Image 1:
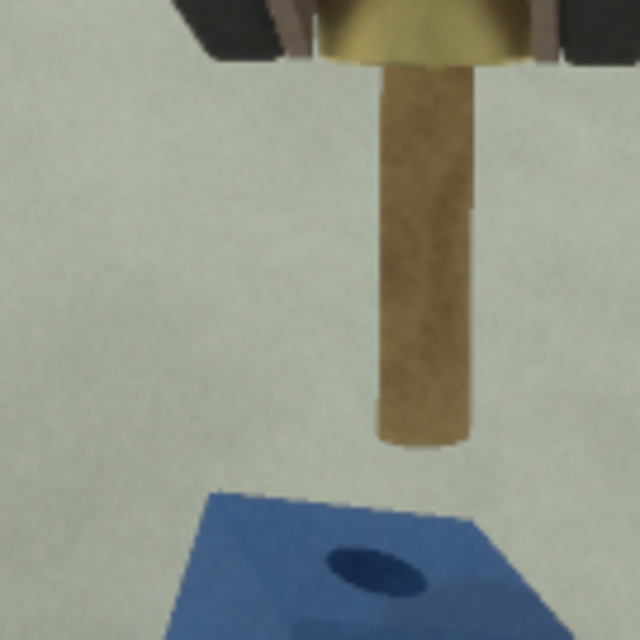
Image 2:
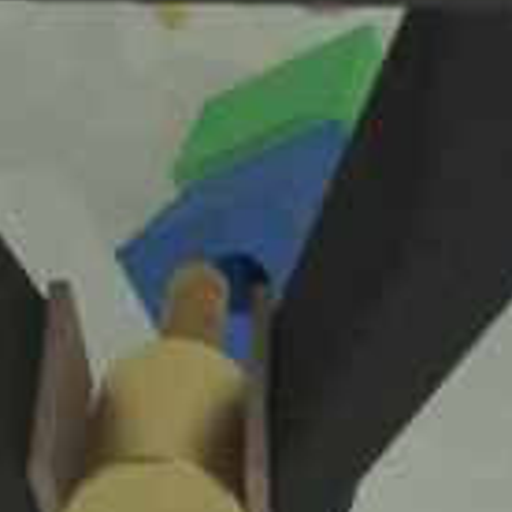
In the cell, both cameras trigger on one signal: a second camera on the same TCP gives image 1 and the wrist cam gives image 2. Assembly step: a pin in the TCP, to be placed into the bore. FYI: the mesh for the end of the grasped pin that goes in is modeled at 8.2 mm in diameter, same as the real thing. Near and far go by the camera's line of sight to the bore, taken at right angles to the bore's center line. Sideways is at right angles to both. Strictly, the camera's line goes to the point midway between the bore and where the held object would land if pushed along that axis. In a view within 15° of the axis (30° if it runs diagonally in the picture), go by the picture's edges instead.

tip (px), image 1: [424, 434]
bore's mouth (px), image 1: [377, 571]
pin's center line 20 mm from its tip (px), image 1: [426, 212]
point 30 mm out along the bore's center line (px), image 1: [473, 266]
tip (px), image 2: [199, 291]
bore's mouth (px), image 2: [240, 284]
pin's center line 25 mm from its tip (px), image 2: [183, 376]
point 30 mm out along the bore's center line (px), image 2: [162, 371]
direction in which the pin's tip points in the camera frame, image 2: [0.00, -0.55, 0.84]
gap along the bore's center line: 15 mm
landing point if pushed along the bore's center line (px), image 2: [237, 250]
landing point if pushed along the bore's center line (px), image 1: [373, 594]
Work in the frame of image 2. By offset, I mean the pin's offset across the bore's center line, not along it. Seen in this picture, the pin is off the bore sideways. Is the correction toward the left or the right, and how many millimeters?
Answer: Toward the right, 4 mm
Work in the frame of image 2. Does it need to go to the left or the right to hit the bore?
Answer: right
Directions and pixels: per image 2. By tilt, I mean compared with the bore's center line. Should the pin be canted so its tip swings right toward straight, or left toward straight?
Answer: Right
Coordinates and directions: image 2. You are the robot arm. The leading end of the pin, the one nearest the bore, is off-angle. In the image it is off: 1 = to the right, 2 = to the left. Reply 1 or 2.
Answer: 2
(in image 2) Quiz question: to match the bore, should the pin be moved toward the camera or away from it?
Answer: Away from it
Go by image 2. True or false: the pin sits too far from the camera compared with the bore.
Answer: False
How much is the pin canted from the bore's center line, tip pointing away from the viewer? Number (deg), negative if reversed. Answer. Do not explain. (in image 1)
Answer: -1
